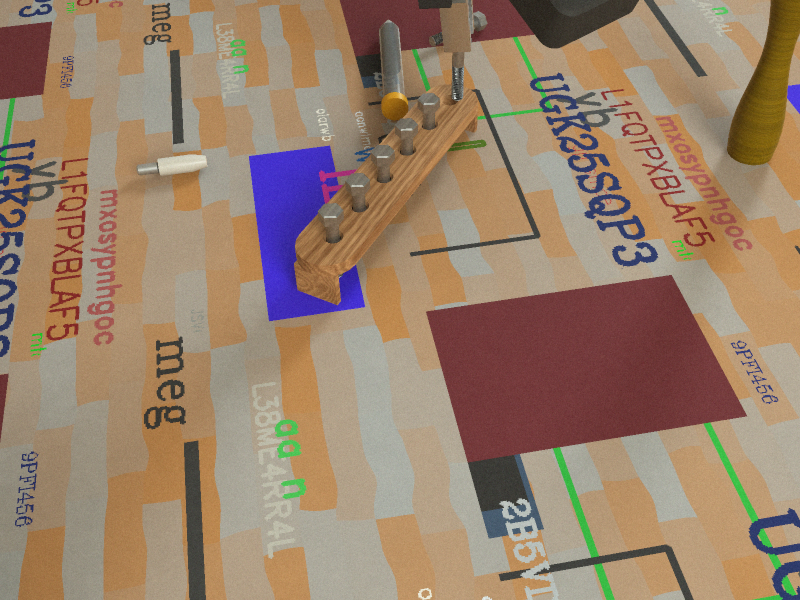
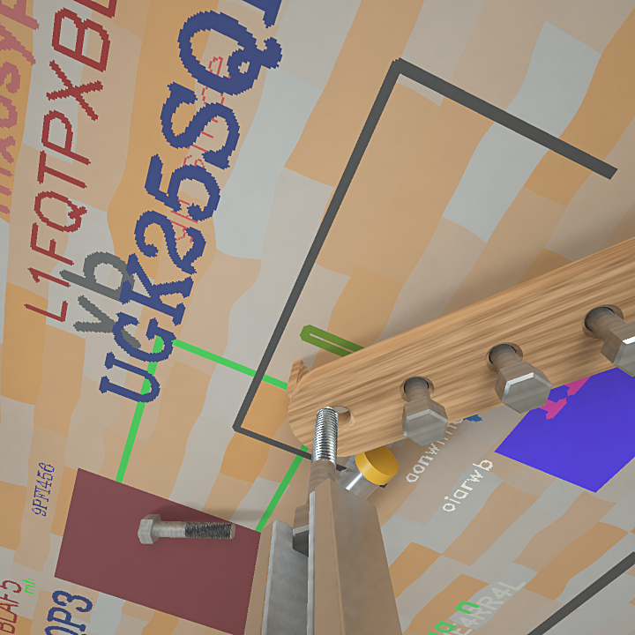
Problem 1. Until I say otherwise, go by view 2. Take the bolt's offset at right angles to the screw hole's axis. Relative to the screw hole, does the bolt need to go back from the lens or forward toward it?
Back from the lens, 2 mm.

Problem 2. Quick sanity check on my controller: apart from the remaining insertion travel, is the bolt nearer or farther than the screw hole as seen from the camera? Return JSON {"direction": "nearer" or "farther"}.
{"direction": "nearer"}

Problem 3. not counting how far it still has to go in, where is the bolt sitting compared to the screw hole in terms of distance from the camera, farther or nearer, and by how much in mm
nearer, 2 mm

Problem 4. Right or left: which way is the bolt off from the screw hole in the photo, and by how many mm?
Left, 3 mm
